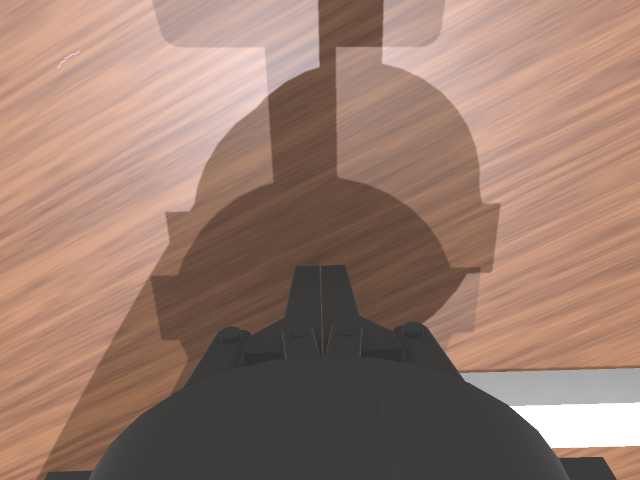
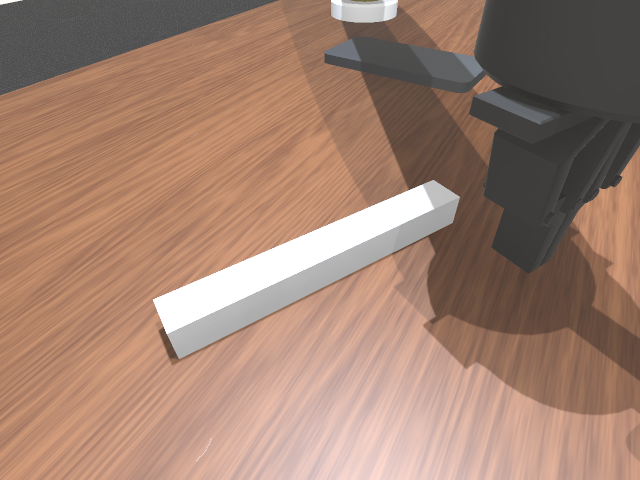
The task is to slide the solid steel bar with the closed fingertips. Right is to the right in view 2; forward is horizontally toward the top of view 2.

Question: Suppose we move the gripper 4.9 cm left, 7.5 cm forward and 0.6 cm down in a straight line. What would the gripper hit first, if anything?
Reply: The solid steel bar
